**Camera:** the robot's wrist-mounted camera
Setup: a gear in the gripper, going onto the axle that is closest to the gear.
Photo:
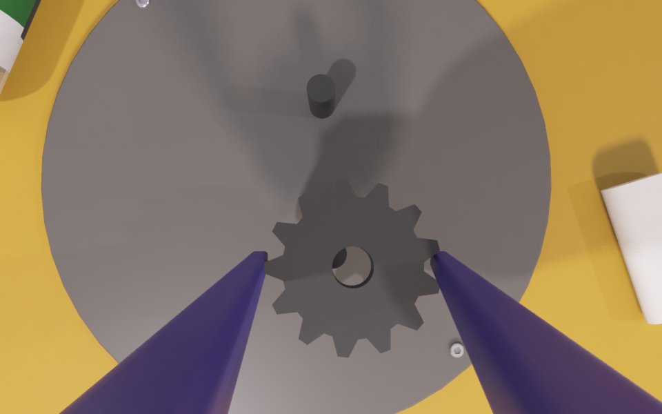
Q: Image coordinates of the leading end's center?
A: (351, 265)
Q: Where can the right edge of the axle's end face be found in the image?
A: (346, 254)
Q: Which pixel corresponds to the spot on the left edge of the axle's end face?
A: (317, 254)
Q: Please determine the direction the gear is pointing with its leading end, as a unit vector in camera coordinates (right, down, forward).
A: [0.00, 0.07, 1.00]
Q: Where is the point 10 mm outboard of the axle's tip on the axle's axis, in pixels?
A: (332, 254)
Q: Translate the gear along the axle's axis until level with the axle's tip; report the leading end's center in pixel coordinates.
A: (350, 264)
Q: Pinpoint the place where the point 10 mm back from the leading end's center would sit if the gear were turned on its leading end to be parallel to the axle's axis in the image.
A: (352, 267)
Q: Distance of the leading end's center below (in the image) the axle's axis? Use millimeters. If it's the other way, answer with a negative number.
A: 3.3
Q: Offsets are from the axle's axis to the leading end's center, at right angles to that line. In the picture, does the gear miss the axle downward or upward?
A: It misses downward in the picture.
